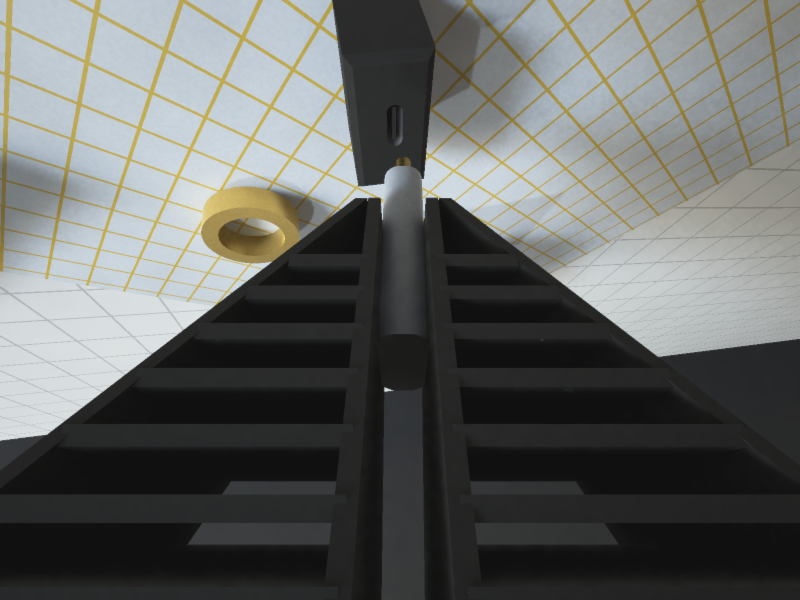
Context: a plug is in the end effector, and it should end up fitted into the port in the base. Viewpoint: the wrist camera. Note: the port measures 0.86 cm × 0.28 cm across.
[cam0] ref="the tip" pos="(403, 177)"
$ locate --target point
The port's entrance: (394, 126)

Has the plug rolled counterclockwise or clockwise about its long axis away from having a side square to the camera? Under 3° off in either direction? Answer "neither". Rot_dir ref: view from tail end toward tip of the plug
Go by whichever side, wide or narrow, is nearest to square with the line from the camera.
neither

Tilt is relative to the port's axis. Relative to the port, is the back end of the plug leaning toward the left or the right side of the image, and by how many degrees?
Toward the left side, 8 degrees

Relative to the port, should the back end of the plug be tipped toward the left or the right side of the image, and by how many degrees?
Toward the right side, 8 degrees

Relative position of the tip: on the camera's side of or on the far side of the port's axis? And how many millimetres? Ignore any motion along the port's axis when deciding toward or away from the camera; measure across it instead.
3.0 mm to the far side

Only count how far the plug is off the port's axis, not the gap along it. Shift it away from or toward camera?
Toward

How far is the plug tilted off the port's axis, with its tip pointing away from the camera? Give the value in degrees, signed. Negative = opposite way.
12

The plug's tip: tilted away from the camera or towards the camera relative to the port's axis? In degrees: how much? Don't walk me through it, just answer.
12° away

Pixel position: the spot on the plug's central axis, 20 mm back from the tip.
(403, 260)

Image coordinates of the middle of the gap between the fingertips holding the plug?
(403, 239)

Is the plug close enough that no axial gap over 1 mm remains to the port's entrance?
No

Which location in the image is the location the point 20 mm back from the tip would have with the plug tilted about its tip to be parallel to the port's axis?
(425, 273)

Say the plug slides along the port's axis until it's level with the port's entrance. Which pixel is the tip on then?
(394, 140)
